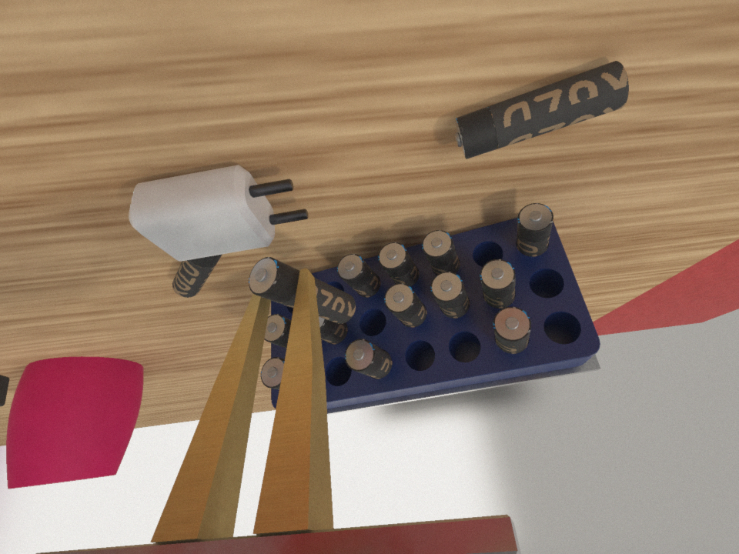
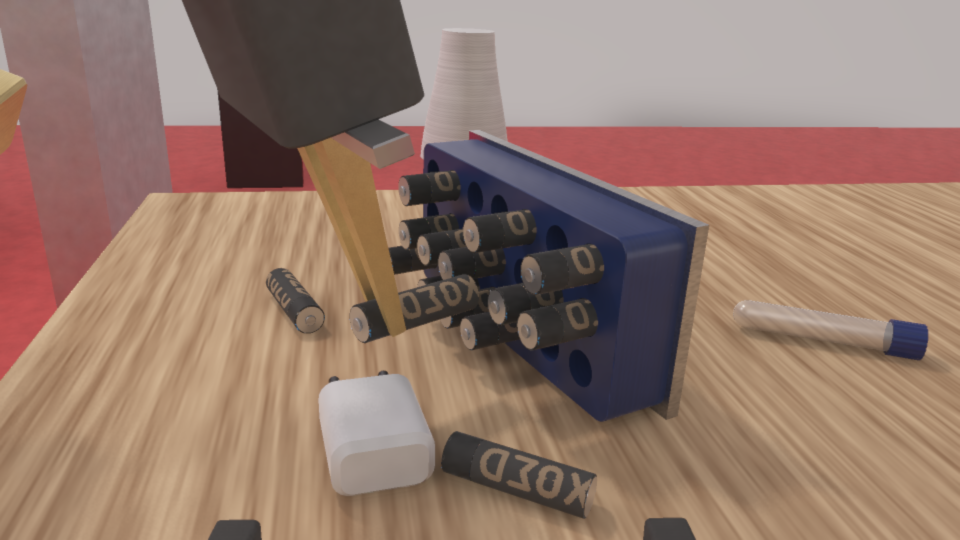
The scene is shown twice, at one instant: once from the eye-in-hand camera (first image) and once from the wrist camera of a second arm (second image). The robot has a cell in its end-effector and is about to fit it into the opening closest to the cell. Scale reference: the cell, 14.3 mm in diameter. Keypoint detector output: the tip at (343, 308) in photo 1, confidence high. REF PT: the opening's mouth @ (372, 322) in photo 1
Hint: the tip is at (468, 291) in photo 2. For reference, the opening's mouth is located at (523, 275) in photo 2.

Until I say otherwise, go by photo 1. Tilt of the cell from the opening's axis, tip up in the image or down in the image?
up
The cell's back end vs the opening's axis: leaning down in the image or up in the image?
down
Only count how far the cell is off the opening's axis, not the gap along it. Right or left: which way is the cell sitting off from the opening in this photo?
left
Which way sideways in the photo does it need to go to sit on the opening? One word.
right
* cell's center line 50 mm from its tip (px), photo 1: (262, 275)
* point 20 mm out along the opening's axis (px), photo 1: (358, 311)
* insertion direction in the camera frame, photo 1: [0.32, 0.37, 0.87]
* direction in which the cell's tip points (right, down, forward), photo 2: [0.76, -0.21, 0.61]
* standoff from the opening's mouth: 29 mm
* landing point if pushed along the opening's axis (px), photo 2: (529, 279)
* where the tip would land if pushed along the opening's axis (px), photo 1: (364, 323)
